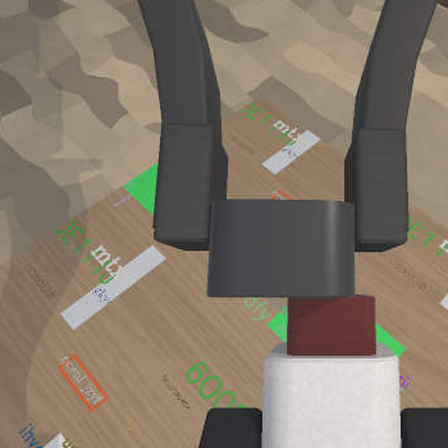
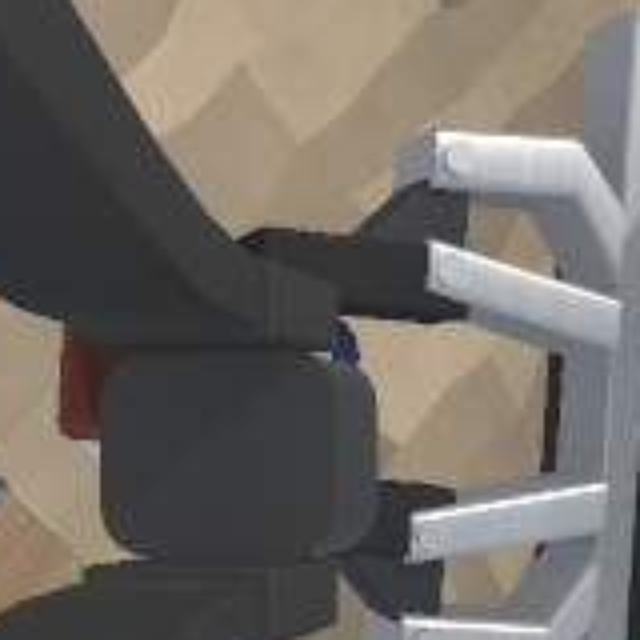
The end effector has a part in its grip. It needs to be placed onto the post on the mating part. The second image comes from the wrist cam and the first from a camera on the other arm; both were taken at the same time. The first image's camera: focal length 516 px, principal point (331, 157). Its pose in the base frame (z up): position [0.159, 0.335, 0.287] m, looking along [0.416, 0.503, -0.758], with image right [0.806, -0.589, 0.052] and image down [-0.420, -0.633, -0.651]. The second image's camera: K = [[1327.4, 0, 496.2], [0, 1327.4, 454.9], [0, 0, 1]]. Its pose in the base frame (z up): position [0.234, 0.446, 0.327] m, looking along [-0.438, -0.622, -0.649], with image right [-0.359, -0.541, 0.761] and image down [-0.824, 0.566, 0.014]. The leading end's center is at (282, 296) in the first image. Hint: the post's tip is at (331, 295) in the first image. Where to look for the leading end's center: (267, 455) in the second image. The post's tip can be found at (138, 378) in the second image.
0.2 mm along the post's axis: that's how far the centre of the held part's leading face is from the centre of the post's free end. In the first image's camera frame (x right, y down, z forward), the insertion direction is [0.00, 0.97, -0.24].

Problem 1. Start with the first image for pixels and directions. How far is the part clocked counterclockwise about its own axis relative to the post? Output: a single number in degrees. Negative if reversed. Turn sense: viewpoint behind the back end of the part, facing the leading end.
4
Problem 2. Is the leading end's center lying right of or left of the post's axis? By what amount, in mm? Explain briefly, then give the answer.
Leading end at (282, 296), post at (331, 295)
Gap along the axis ≈ 0.2 mm
Pushed straight on, it lands at (282, 297)
Its miss has a component of 48.5 px left
Scale that way ≈ 5.75 px/mm
Offset = 48.5 / 5.75 = 8.4 mm
Answer: left, 8.4 mm
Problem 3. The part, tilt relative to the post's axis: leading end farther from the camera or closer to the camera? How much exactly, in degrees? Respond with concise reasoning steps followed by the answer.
If it were straight, the part would be seen about 89° from end-on
It's seen about 89° from end-on
Its back end leans 89 - 89 = 0°
Answer: 0°
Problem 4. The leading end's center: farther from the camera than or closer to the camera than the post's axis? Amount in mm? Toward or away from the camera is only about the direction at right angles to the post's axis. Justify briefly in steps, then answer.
The first image: leading end at (282, 296), post at (331, 295)
The second image: leading end at (267, 455), post at (138, 378)
Let g be the gap along the axis, d the offset away from the first image's camera, and s the offset to the right in the first image
s ≈ -8.4 mm
In the first image it looks -0.1 mm out along the axis: 1.0 g + 0.02 d = -0.1
In the second image it looks -14.8 mm out along the axis: 0.49 g + 0.87 d + 0.07 s = -14.8
Solving: g = 0.2 mm, d = -16.5 mm
Answer: closer, 16.5 mm
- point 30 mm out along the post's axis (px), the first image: (331, 143)
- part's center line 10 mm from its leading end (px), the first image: (284, 232)
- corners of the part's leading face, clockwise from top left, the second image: (161, 363), (378, 359), (378, 551), (161, 547)
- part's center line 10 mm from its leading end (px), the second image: (229, 455)
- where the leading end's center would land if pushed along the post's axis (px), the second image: (268, 455)
